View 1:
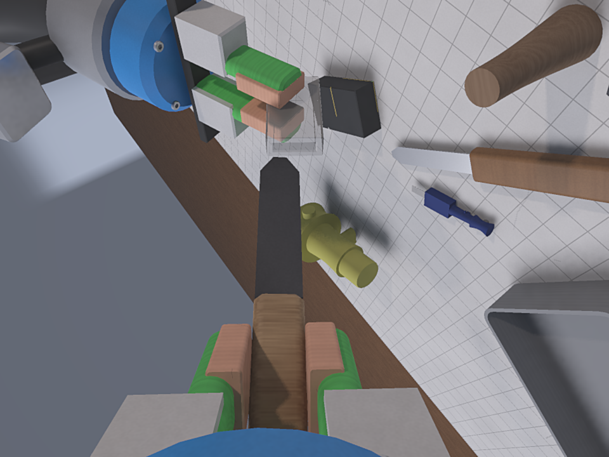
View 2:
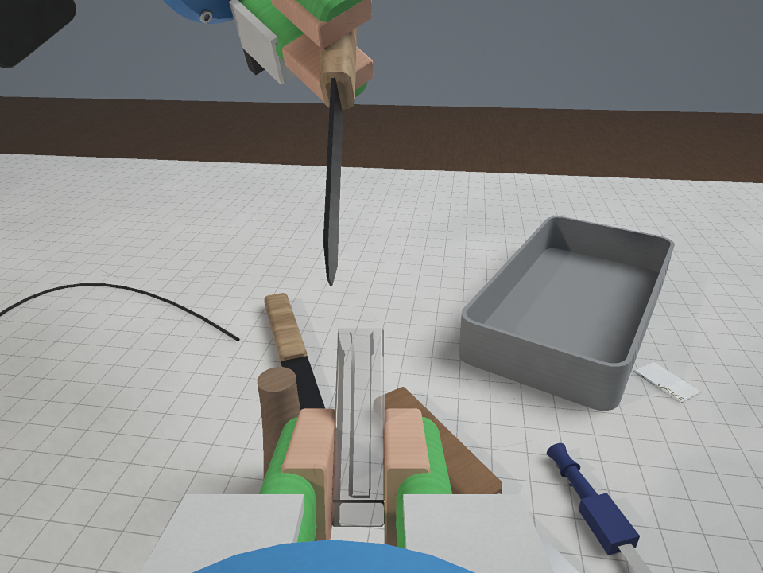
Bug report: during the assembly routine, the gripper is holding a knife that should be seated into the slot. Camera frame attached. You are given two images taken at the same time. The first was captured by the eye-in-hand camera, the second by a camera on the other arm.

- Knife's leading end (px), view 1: (279, 157)
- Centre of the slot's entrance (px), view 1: (294, 147)
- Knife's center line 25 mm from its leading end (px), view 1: (279, 206)
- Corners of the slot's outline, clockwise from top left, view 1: (273, 143), (315, 143), (315, 150), (273, 151)
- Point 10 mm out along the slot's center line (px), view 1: (295, 164)
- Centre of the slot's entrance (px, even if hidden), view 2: (362, 343)
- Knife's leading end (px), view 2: (329, 282)
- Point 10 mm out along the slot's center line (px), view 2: (362, 307)
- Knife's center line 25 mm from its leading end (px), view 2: (332, 200)
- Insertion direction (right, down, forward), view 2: [0.00, 0.92, -0.39]
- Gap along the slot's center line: 14.6 mm
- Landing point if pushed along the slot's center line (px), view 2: (327, 336)
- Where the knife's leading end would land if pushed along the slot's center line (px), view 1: (280, 132)
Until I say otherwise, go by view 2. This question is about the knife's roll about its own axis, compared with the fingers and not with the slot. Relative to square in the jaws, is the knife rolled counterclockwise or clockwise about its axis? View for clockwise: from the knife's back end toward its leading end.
Clockwise
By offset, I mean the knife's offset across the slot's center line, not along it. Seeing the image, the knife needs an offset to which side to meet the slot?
The right
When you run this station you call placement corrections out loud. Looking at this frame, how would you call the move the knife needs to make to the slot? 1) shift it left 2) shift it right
2
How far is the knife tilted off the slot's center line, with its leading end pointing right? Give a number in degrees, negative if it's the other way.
0
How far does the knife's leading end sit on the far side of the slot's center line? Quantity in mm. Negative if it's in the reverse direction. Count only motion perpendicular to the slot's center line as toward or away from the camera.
-5.4
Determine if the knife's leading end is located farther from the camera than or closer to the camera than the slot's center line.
Closer
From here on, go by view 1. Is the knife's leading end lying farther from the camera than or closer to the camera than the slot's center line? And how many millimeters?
8.5 mm closer
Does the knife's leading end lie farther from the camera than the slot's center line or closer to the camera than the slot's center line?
Closer
